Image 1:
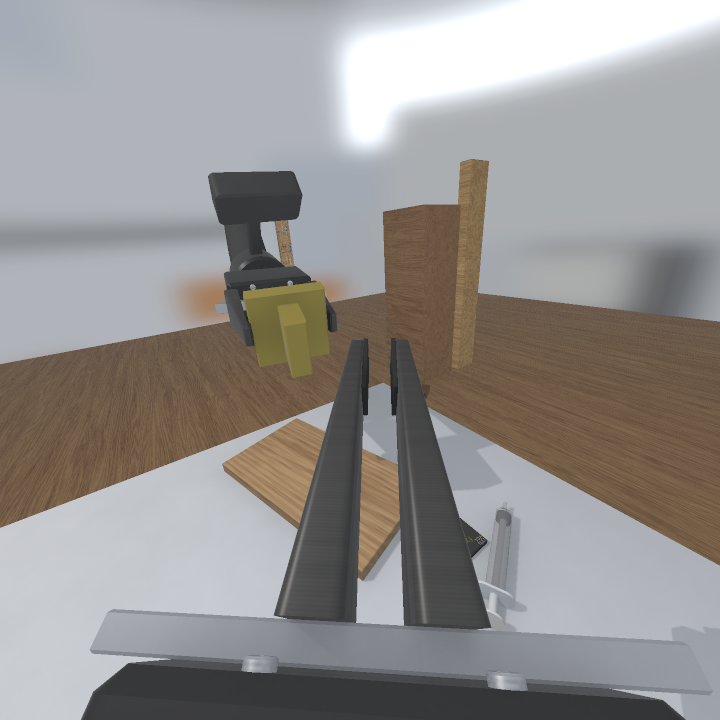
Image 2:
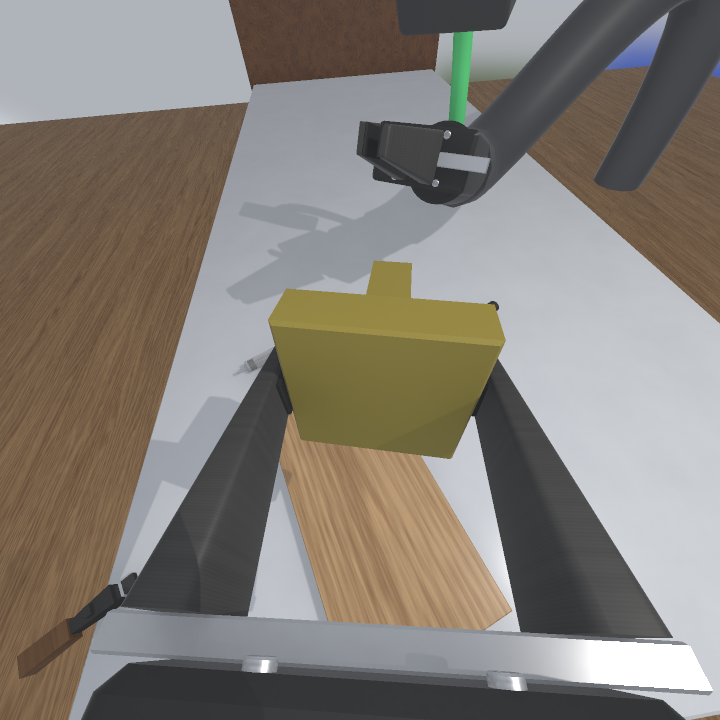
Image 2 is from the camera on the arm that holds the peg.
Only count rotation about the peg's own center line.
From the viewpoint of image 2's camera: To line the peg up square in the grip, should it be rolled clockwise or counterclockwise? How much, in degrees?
counterclockwise, 3°
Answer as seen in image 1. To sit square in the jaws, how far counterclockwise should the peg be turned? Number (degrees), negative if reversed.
-3
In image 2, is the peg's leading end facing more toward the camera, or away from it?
away
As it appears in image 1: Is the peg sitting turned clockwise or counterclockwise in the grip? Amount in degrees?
counterclockwise, 3°
